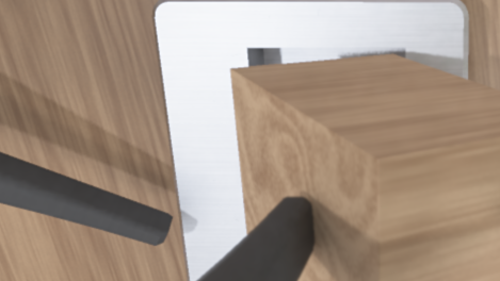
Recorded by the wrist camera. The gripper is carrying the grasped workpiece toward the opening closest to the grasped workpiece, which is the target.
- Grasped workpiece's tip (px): x=320, y=143
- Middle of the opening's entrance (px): x=330, y=125
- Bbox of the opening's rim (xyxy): [246, 47, 407, 198]
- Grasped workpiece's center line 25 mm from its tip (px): x=360, y=170
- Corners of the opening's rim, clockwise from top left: x=246, y=47, x=405, y=47, x=407, y=198, x=260, y=198
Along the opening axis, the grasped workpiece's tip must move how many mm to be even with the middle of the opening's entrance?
Unclear from nearly end-on: about 17 to 39 mm. A look from the side would help.
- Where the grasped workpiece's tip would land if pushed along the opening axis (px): x=333, y=127
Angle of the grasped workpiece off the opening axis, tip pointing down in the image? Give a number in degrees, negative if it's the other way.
-5
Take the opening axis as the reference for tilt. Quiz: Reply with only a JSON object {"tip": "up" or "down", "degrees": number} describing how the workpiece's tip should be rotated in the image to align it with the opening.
{"tip": "down", "degrees": 5}
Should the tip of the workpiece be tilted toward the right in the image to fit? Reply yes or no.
yes
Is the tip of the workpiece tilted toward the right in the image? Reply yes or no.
no
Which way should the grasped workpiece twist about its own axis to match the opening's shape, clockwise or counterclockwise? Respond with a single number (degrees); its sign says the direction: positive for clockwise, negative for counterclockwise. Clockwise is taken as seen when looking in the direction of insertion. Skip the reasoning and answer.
0
